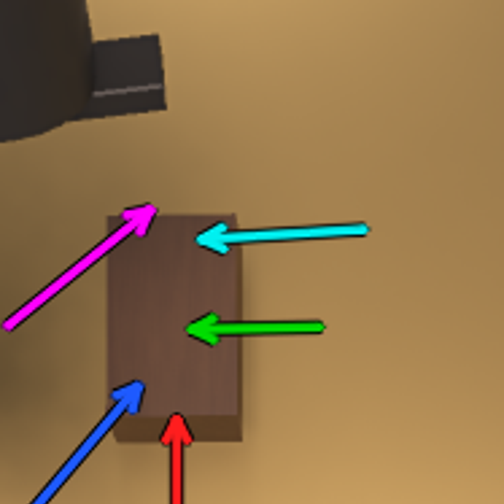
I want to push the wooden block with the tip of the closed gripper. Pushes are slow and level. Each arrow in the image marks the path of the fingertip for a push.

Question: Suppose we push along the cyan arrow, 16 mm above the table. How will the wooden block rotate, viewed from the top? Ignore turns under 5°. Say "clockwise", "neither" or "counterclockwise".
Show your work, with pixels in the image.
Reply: The push goes from [363, 229] to [201, 239].
In the image, it goes mostly left.
The center of mass is at [175, 329].
The push's line passes above the center of mass.
Pushing left, above the center of mass, turns it counterclockwise.
Answer: counterclockwise
